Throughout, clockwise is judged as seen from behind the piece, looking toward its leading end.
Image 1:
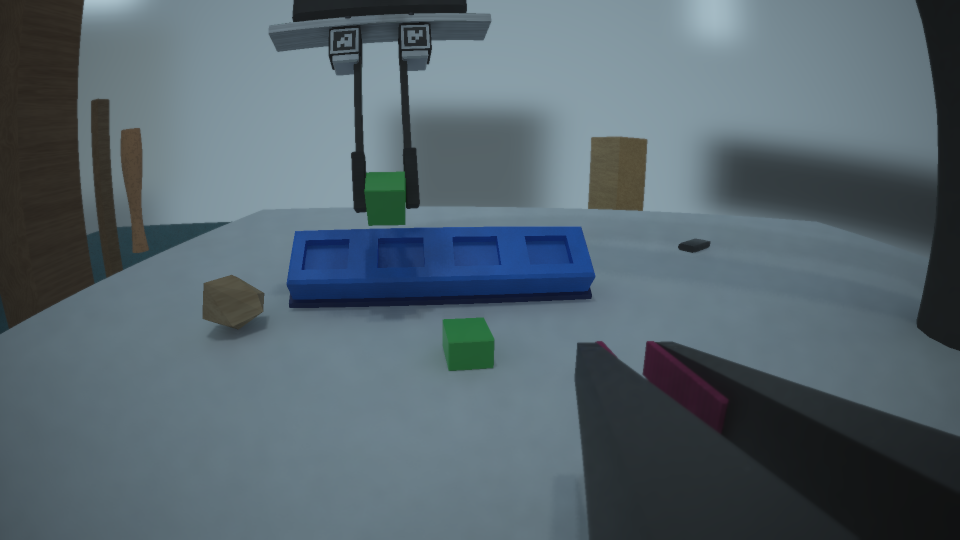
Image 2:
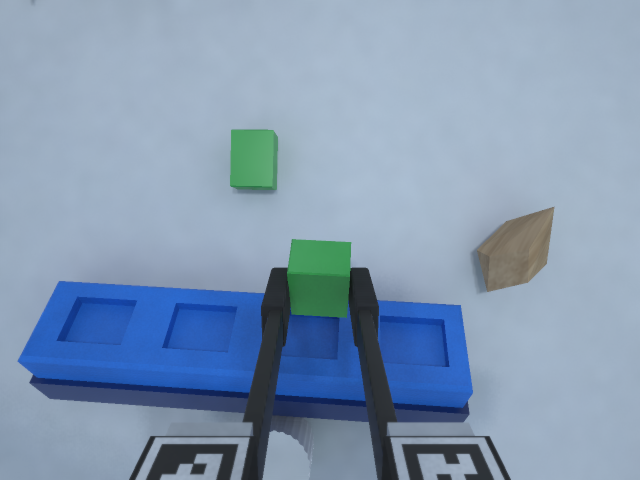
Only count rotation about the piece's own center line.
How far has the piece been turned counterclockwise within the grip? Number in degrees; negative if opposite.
-4.1

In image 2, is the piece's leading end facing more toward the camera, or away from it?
Away

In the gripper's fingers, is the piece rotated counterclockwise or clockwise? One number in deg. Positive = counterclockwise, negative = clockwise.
-4.1
